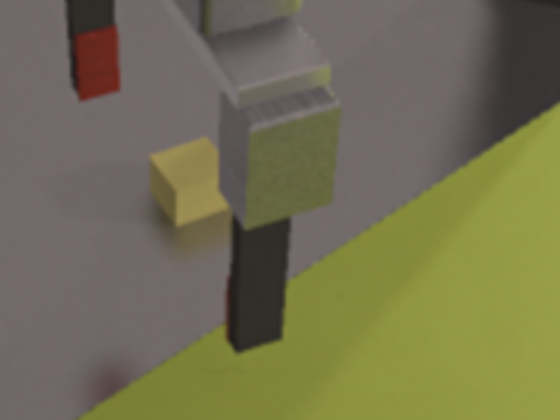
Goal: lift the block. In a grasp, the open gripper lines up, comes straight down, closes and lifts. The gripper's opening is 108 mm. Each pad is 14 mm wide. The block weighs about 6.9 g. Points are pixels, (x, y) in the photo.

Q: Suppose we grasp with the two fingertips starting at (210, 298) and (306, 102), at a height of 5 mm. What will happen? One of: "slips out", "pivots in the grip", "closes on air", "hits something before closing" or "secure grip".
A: closes on air
